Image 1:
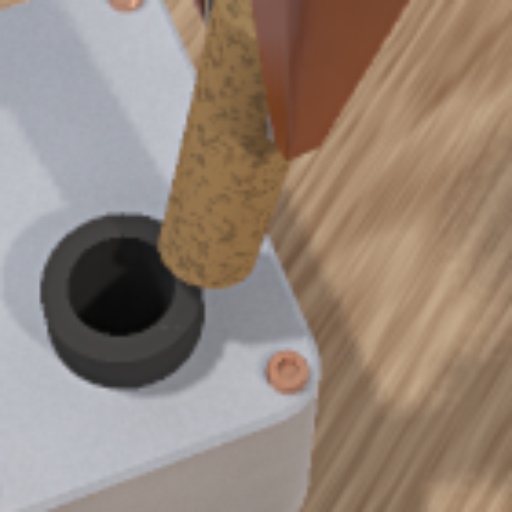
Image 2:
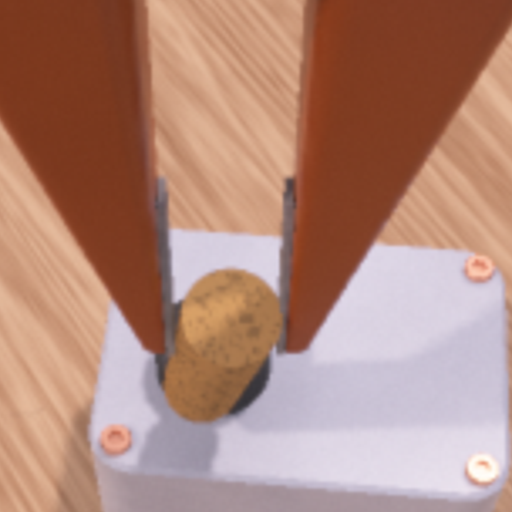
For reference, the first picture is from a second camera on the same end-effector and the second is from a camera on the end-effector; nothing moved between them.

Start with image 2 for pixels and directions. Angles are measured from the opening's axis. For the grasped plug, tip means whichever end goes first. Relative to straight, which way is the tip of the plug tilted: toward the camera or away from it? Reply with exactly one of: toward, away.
away

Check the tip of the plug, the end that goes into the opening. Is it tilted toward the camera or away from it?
Away from it

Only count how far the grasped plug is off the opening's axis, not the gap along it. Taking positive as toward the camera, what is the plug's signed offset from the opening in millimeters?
+11.8 mm

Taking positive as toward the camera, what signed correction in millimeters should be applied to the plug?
-11.8 mm

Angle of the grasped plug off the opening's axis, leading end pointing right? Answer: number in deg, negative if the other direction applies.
-6.3

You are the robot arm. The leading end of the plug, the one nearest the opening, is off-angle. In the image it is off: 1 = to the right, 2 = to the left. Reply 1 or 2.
2

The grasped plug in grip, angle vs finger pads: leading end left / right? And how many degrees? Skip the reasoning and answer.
6.8° left
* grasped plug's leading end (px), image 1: [207, 249]
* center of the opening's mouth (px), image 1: [121, 285]
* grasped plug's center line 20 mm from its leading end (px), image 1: [237, 148]
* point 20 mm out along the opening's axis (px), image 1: [112, 216]
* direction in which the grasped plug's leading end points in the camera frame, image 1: [-0.20, 0.71, 0.67]
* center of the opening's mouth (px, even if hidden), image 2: [213, 340]
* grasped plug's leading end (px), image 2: [200, 386]
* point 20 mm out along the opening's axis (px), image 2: [212, 280]
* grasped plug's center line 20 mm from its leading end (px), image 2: [213, 359]
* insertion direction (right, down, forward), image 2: [0.00, 0.54, 0.84]
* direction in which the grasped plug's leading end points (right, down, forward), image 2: [-0.12, 0.28, 0.95]
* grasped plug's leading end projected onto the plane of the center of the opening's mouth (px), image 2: [201, 397]
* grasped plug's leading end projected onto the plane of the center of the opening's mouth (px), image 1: [208, 261]

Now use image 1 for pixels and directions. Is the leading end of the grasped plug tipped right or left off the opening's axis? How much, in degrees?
12.6° left

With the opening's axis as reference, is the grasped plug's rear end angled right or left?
right
